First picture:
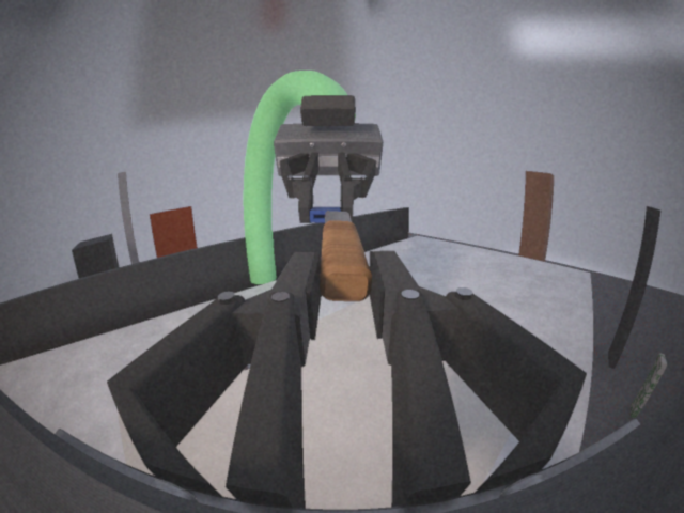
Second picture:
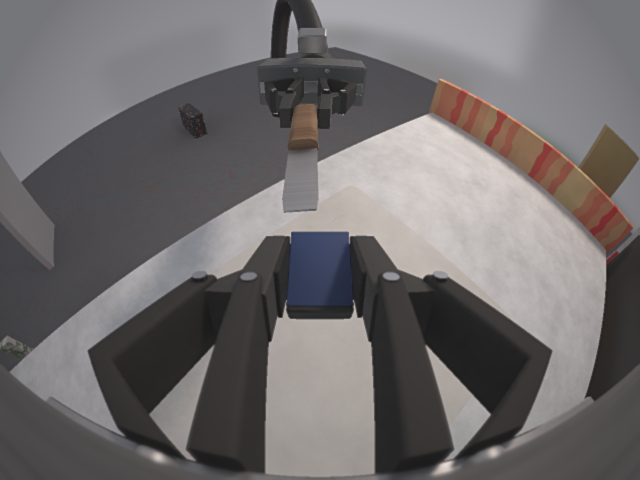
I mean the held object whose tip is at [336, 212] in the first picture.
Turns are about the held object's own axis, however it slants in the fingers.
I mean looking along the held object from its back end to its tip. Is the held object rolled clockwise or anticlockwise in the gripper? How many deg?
Clockwise, 5 degrees
